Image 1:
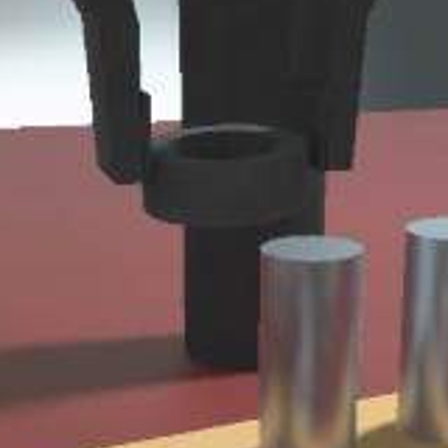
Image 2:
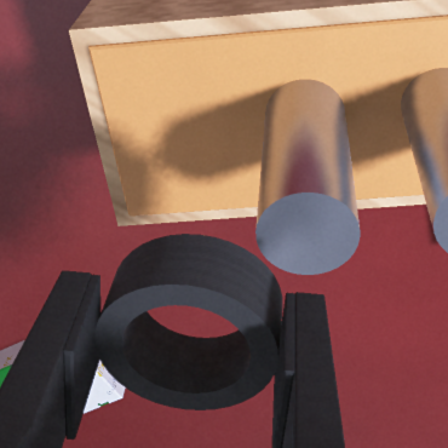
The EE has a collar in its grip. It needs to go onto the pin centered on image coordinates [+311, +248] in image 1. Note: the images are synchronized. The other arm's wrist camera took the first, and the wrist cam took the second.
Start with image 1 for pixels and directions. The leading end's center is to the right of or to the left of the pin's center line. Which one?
left
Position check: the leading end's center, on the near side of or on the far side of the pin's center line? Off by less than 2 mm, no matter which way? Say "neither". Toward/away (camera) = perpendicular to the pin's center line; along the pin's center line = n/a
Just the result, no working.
near side
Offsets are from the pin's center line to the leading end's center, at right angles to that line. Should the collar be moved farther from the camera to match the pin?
Yes
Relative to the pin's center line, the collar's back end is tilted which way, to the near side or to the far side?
near side
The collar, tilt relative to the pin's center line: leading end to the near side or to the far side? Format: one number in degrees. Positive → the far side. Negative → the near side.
4
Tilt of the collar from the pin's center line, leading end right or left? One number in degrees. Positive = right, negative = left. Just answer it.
1
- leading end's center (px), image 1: (225, 203)
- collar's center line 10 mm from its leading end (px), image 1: (224, 153)
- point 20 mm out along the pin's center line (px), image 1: (314, 151)
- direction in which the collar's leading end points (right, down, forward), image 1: [0.05, 0.89, 0.46]
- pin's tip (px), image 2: (307, 234)
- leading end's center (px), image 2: (198, 296)
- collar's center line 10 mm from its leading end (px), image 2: (188, 342)
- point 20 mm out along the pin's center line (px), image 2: (309, 312)
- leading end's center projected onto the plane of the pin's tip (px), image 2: (206, 251)
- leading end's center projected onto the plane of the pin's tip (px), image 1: (225, 263)
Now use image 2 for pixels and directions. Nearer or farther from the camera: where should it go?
nearer
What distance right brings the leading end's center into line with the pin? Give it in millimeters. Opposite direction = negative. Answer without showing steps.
20.7
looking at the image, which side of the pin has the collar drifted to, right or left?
left
